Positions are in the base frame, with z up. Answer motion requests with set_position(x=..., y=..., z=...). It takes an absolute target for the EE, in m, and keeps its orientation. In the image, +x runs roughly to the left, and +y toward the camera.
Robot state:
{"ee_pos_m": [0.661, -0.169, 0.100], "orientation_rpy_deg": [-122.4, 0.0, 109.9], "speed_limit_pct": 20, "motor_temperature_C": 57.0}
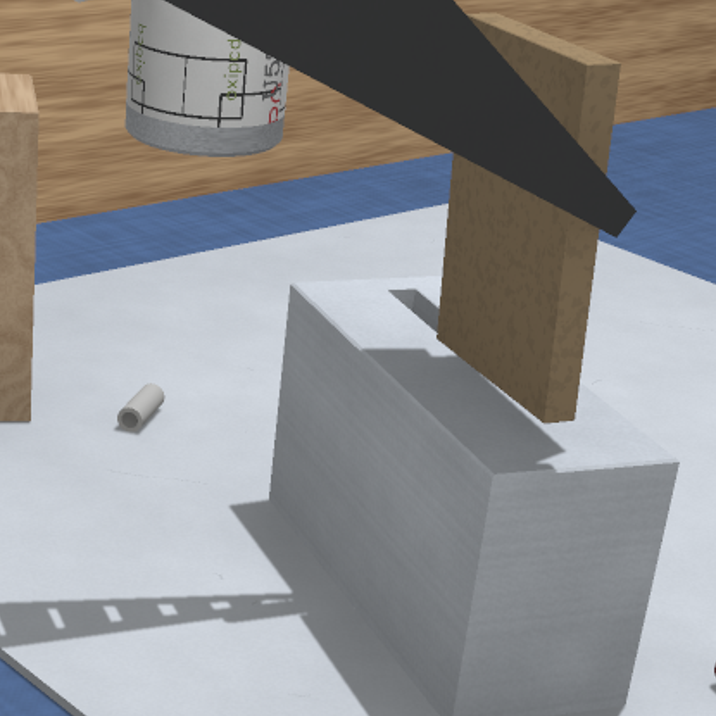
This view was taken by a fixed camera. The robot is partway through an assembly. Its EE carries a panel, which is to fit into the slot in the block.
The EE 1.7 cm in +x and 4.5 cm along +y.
set_position(x=0.678, y=-0.124, z=0.100)

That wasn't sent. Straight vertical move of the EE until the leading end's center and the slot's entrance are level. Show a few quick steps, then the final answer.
Now at [0.661, -0.169, 0.100]
Move by [0.000, 0.000, -0.005]
x: 0.661 + 0.000 = 0.661
y: -0.169 + 0.000 = -0.169
z: 0.100 - 0.005 = 0.095
=> set_position(x=0.661, y=-0.169, z=0.095)

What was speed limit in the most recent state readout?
20%
